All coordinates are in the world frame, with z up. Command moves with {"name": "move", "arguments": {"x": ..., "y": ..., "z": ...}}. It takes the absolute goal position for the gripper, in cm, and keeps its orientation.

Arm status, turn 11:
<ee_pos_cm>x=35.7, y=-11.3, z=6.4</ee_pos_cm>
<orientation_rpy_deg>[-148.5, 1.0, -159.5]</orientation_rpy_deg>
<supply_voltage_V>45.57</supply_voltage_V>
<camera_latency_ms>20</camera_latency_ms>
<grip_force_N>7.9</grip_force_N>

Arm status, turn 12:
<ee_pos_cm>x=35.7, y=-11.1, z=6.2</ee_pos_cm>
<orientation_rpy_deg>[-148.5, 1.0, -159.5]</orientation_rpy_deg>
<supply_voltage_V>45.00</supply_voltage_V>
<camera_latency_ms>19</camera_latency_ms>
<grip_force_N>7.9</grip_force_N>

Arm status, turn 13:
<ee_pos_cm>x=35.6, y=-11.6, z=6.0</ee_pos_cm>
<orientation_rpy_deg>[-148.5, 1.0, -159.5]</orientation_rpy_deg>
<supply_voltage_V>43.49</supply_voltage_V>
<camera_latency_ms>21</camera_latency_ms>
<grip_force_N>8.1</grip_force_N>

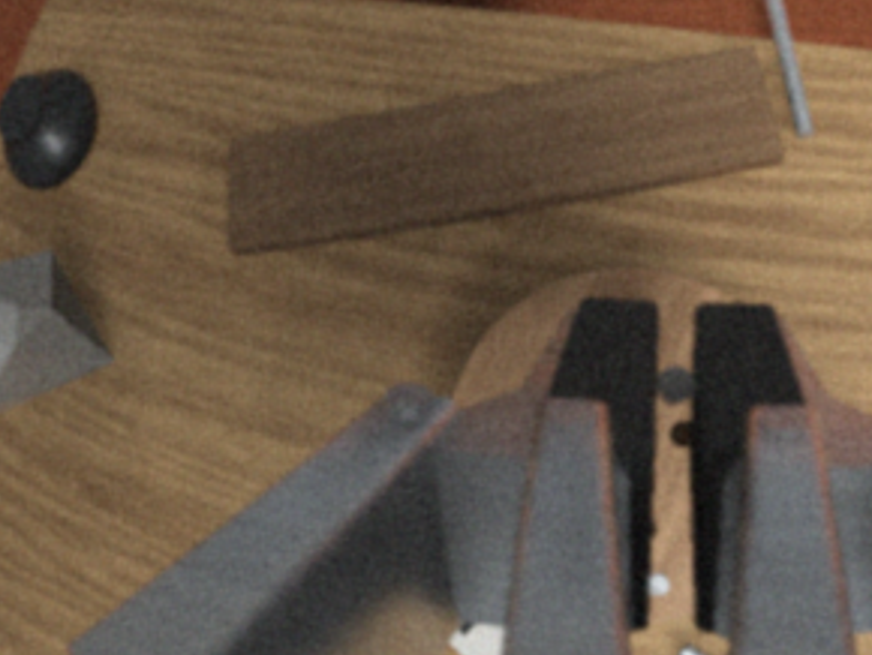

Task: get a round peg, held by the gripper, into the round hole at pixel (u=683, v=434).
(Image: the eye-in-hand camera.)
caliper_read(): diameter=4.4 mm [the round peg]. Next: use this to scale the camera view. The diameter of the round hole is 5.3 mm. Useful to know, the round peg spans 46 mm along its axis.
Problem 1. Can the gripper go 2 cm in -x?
{"name": "move", "arguments": {"x": 33.6, "y": -11.6, "z": 6.0}}
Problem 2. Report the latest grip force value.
8.1 N
